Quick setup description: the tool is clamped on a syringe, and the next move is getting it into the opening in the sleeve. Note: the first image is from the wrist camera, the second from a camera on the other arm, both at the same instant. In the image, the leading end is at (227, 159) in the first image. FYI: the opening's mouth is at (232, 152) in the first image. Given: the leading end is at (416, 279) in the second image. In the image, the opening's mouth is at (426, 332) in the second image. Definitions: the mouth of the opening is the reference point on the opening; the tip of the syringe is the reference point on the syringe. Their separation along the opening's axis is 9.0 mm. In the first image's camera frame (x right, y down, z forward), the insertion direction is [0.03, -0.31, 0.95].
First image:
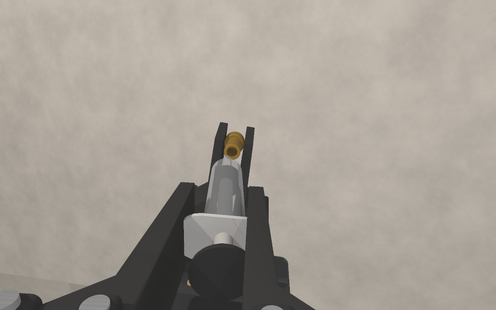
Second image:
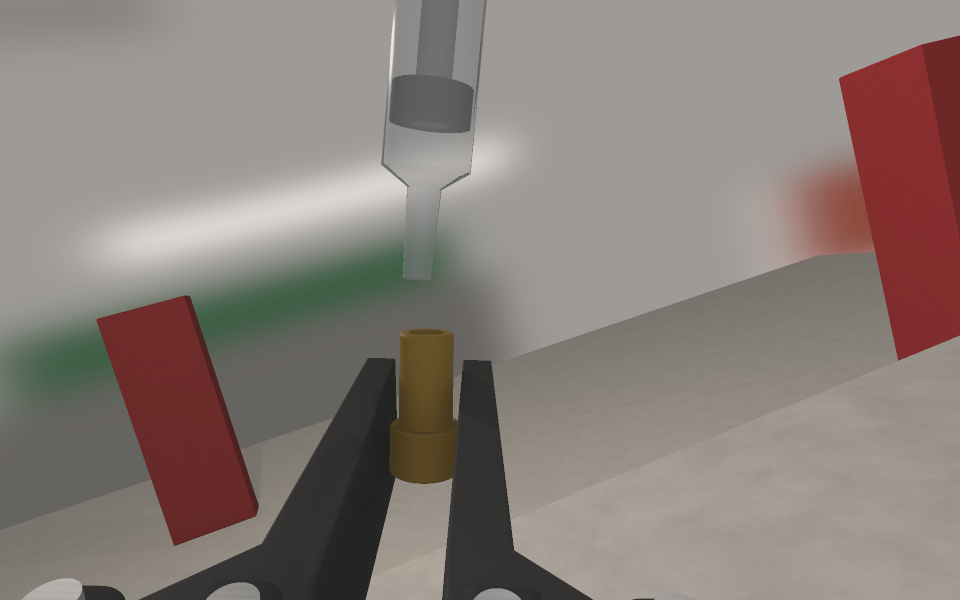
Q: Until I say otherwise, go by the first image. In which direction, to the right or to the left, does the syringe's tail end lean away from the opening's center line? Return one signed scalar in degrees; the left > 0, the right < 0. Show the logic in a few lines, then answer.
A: Leading end at (227, 159)
50 mm back along its center line: (225, 205)
If it were straight, that would be at (215, 203)
The difference has a component of 10.5 px to the right
At about 2.7 px/mm, that's 10.5 / 2.7 = 3.9 mm
Its tail end leans asin(3.9 / 50) = 4° that way, so its leading end points to the left
Answer: -4
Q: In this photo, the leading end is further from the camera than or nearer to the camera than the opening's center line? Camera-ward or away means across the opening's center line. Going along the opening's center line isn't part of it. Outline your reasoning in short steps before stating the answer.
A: The first image: leading end at (227, 159), opening at (232, 152)
The second image: leading end at (416, 279), opening at (426, 332)
Let g be the gap along the axis, d the offset away from the first image's camera, and s the offset to the right in the first image
s ≈ -1.5 mm
In the first image it looks 4.4 mm out along the axis: 0.31 g + 0.95 d + 0.01 s = 4.4
In the second image it looks 8.7 mm out along the axis: 0.99 g - 0.15 d - 0.03 s = 8.7
Solving: g = 9.0 mm, d = 1.7 mm
Answer: Further
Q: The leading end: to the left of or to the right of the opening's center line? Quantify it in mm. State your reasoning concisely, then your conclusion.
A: Leading end at (227, 159), opening at (232, 152)
Gap along the axis ≈ 9.0 mm
Pushed straight in, it lands at (228, 154)
Its miss has a component of 2.7 px to the left
Scale that way ≈ 1.8 px/mm
Offset = 2.7 / 1.8 = 1.5 mm
Answer: 1.5 mm left
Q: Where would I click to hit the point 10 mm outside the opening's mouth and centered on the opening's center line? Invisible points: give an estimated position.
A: (230, 157)
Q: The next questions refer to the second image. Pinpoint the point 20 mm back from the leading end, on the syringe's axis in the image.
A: (427, 155)
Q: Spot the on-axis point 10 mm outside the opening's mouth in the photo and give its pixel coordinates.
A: (427, 272)
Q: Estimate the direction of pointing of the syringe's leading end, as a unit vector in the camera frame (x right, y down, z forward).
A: [-0.10, 0.99, 0.11]
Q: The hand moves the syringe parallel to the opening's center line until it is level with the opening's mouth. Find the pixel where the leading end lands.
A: (416, 333)
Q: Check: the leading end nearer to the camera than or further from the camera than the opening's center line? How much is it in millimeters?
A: 1.3 mm nearer
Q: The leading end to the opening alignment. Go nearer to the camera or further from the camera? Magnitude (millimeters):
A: 1.3 mm further
